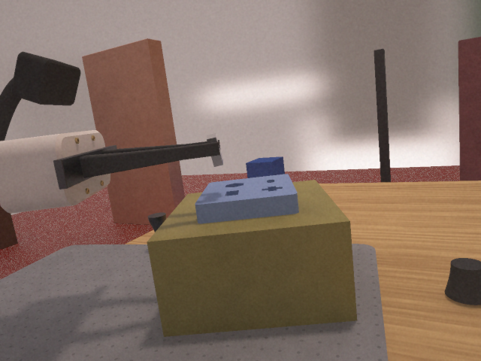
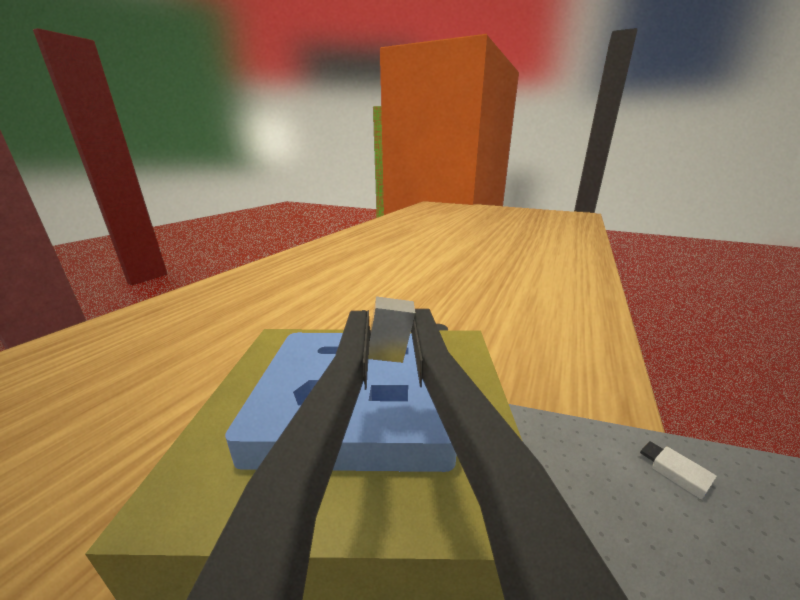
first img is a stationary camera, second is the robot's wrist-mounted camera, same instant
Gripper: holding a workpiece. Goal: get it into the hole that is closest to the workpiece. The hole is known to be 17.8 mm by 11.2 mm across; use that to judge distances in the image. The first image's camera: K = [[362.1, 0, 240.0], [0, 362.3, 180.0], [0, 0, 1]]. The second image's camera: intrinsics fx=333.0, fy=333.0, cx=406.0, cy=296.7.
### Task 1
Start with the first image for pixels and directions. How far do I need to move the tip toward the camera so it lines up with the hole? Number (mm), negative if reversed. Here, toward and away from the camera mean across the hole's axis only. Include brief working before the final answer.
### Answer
The first image: tip at (218, 163), hole at (232, 193)
The second image: tip at (384, 354), hole at (389, 392)
Let g be the gap along the axis, d the offset away from the first image's camera, and s the offset to the right in the first image
s ≈ -8.1 mm
In the first image it looks 26.6 mm out along the axis: 0.98 g + 0.21 d = 26.6
In the second image it looks -1.3 mm across the axis (right is positive): -1.0 d - 0.04 s = -1.3
Solving: g = 26.8 mm, d = 1.6 mm
Answer: +1.6
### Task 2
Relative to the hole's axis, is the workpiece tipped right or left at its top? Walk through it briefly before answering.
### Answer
Tip at (218, 163)
20 mm back along its center line: (212, 141)
If it were straight, that would be at (215, 139)
The difference has a component of 2.9 px left
At about 1.2 px/mm, that's 2.9 / 1.2 = 2.4 mm
Its top leans asin(2.4 / 20) = 7° that way, so its tip points right
Answer: Left
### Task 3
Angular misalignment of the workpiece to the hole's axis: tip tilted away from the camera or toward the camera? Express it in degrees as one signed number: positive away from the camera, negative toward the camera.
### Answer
+10
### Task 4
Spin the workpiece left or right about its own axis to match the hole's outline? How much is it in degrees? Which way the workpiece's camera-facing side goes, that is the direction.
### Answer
Left, 5°
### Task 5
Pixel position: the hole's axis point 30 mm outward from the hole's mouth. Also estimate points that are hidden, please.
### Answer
(227, 158)
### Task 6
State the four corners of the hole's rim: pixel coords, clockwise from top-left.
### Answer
(226, 191), (239, 190), (238, 194), (224, 196)
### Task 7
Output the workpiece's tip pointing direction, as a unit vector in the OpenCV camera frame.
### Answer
[0.23, 0.91, 0.35]
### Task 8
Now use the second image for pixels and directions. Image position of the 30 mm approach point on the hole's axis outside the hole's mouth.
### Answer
(387, 337)
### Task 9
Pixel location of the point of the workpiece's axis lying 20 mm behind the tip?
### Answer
(393, 314)
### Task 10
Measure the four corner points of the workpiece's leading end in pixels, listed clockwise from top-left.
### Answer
(367, 346), (402, 349), (403, 363), (366, 359)
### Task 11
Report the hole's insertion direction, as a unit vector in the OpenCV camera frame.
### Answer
[0.00, 0.91, 0.42]
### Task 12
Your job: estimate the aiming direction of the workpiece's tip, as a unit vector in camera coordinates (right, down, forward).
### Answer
[-0.19, 0.84, 0.50]
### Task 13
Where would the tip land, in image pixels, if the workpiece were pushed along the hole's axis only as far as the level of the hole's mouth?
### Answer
(386, 405)
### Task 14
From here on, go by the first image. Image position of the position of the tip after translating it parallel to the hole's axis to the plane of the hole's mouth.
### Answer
(222, 193)
